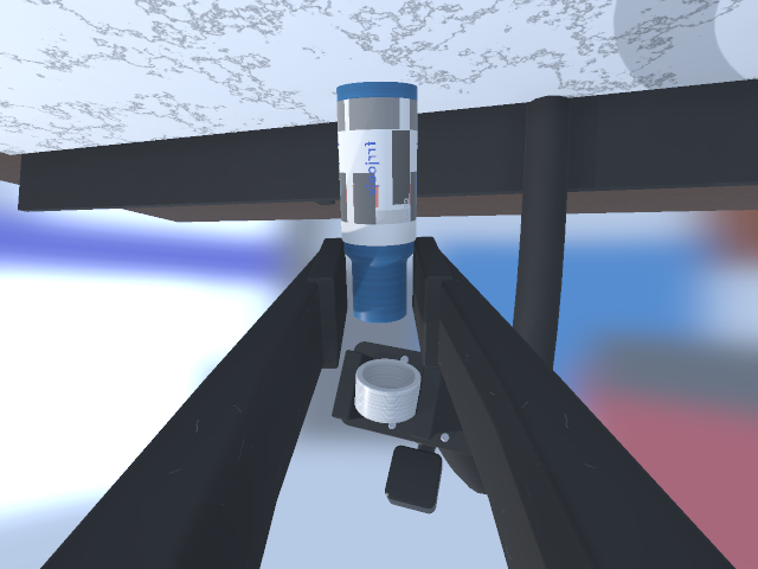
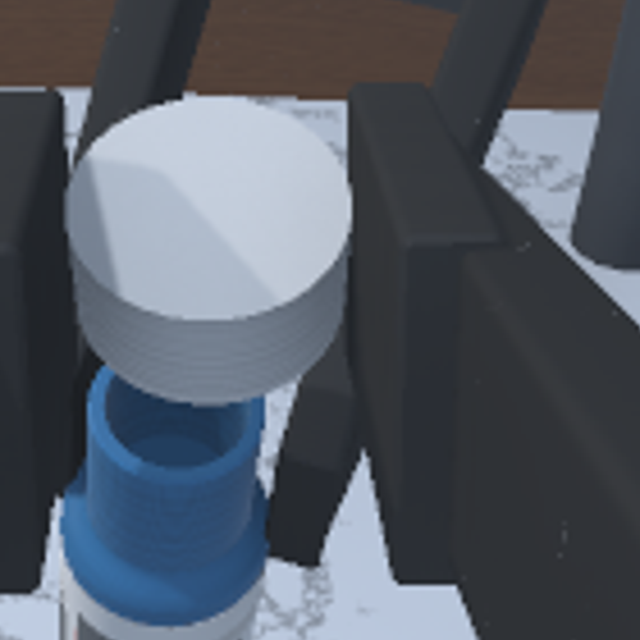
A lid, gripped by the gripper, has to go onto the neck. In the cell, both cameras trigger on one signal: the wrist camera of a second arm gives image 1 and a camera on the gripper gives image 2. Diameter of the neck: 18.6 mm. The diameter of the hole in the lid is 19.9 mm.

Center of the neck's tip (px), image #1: (380,313)
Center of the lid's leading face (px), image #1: (388,374)
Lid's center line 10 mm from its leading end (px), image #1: (386,397)
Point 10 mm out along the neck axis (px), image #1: (380,340)
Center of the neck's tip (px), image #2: (177,405)
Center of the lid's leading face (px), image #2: (210,292)
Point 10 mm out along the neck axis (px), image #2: (182,349)
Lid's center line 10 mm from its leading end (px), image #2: (209,223)
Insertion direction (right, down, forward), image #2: [-0.08, 0.61, 0.79]
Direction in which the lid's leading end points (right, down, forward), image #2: [0.00, 0.60, 0.80]
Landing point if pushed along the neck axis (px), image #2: (193,441)
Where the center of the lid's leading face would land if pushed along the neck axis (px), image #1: (388,310)

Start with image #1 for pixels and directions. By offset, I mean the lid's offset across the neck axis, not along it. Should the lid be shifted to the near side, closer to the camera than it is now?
Yes

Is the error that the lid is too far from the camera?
Yes

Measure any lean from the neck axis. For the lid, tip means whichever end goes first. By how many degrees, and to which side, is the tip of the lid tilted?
4° to the right

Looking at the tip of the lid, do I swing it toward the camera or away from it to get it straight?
Away

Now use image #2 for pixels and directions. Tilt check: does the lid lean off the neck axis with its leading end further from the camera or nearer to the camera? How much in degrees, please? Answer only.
1° further

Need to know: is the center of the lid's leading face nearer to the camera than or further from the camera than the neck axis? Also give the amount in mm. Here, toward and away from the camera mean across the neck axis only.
4 mm nearer
